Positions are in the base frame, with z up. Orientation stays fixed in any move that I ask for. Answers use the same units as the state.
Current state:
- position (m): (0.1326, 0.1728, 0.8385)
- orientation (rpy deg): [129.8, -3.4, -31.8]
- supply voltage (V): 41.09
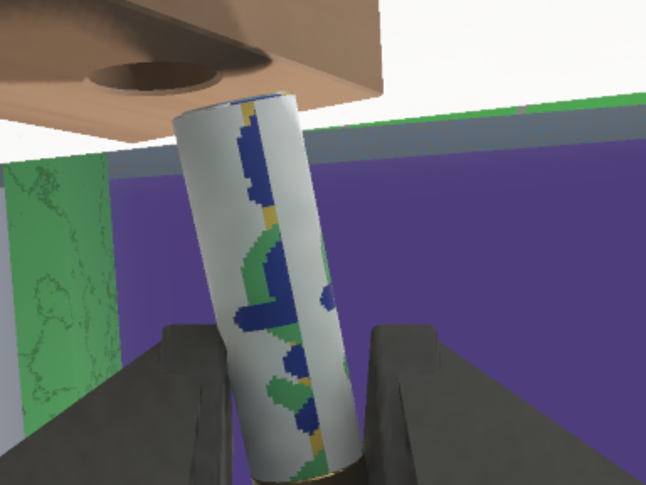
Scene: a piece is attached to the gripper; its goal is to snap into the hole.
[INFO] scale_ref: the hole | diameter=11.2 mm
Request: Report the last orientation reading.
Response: [129.8, -3.4, -31.8]
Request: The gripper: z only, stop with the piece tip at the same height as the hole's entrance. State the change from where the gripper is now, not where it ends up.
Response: (0.0000, 0.0000, -0.0032)
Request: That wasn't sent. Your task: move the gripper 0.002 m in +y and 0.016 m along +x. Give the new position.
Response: (0.1486, 0.1748, 0.8385)
